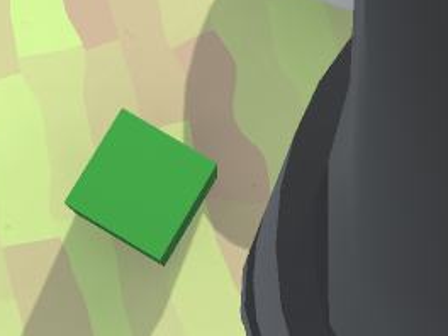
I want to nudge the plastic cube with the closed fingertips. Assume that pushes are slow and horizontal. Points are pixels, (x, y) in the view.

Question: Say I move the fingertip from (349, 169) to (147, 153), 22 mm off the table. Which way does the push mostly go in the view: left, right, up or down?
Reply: left

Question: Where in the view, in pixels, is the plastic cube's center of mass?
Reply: (143, 189)

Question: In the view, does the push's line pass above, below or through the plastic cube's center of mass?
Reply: Above it

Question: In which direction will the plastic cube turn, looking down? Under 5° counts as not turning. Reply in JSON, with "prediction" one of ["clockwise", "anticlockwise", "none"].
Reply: {"prediction": "anticlockwise"}
